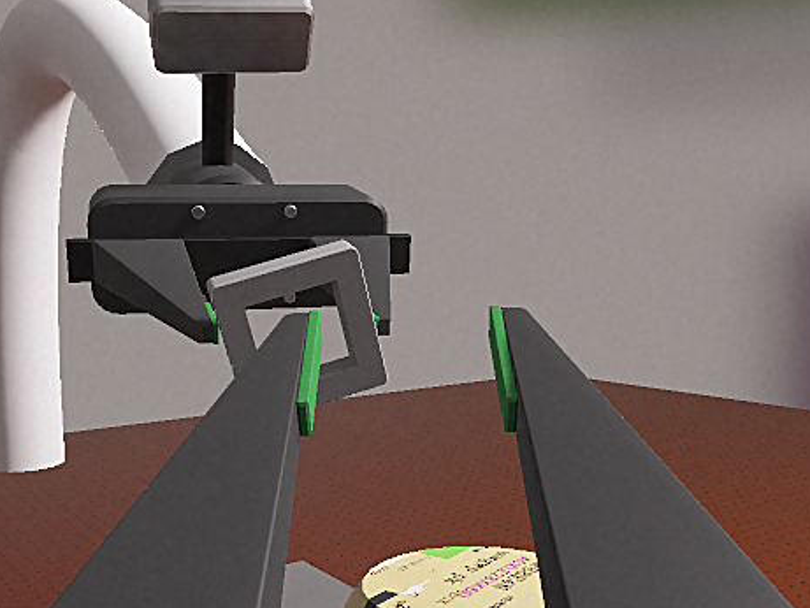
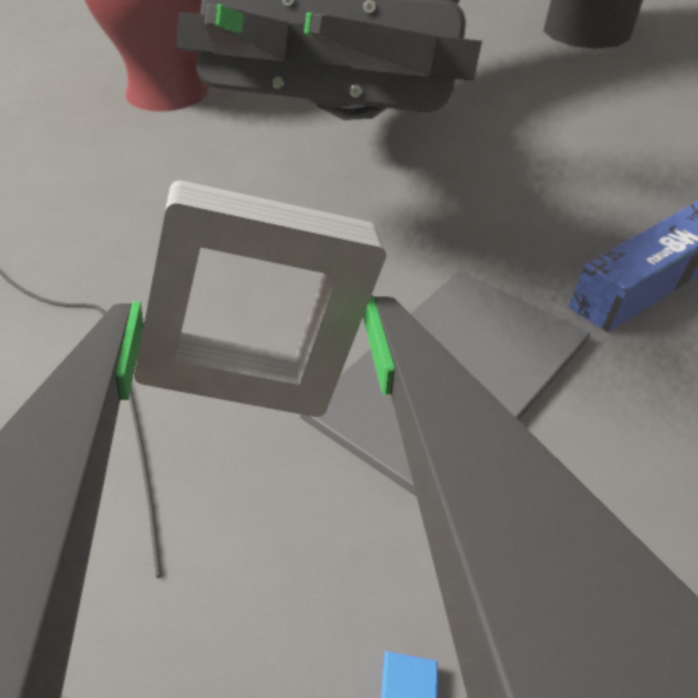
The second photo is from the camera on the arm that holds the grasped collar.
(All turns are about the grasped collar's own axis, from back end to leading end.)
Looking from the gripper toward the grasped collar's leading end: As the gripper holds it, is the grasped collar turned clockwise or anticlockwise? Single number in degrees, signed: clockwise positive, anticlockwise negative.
15

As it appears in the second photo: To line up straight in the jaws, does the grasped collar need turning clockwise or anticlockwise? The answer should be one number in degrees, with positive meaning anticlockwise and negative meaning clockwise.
15

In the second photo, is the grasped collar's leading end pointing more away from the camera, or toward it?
Away
